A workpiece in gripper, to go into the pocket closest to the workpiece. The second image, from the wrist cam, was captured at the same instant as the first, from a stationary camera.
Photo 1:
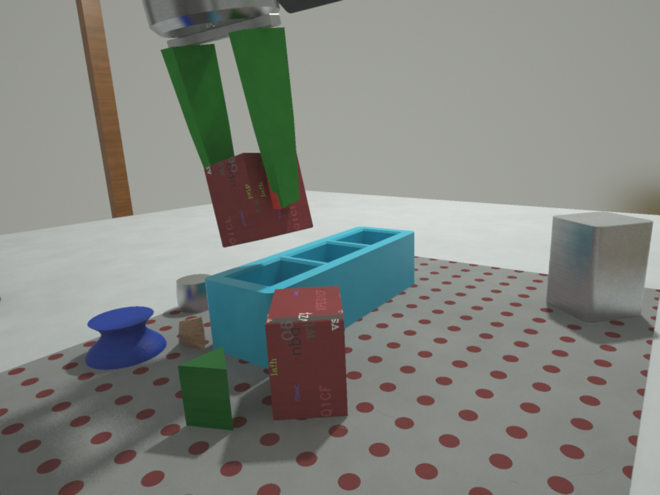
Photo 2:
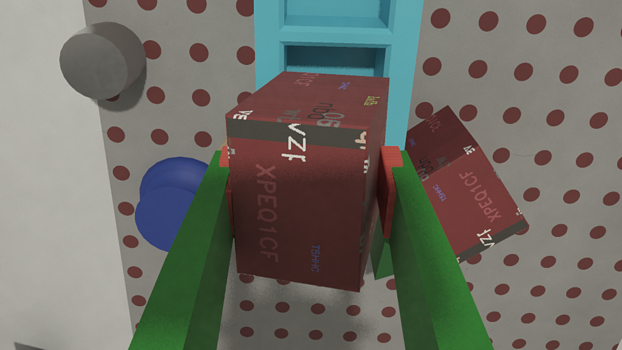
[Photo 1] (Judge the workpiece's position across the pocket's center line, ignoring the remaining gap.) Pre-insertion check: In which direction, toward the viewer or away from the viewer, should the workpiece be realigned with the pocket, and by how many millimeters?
Away from the viewer, 2 mm
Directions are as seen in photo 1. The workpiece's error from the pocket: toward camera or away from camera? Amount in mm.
Toward camera, 2 mm.
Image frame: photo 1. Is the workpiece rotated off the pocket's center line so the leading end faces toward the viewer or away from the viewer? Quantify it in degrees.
11.3° toward
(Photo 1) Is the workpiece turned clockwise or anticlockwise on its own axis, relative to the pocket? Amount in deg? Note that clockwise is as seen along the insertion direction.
1.6° anticlockwise
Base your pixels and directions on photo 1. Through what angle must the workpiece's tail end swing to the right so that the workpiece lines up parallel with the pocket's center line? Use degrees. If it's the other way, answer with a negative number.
8.5
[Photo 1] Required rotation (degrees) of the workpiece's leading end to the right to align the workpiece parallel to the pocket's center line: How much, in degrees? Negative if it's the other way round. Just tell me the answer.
-8.5
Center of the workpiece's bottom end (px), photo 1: (269, 237)
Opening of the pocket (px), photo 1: (275, 270)
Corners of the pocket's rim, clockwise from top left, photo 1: (227, 276), (280, 257), (321, 264), (269, 285)
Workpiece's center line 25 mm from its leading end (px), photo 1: (261, 203)
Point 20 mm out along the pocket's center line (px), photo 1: (273, 243)
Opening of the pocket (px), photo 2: (332, 112)
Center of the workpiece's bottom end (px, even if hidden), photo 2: (333, 141)
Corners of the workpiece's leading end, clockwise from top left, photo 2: (285, 72), (387, 78), (378, 205), (287, 194)
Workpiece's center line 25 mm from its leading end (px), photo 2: (319, 166)
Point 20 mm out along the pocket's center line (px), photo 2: (333, 129)
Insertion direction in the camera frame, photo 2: [0.00, -0.46, 0.89]
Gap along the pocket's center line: 25 mm
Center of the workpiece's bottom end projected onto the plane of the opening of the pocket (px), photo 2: (331, 118)
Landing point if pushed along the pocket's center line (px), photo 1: (272, 271)
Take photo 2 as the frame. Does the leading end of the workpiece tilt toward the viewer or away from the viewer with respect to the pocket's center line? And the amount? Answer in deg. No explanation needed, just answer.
4.1° away
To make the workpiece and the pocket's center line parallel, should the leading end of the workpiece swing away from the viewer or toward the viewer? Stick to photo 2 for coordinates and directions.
Toward
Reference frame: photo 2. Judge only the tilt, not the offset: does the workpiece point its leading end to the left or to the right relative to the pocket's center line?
Right
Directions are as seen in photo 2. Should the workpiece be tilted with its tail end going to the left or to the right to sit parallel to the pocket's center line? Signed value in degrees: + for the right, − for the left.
13.5
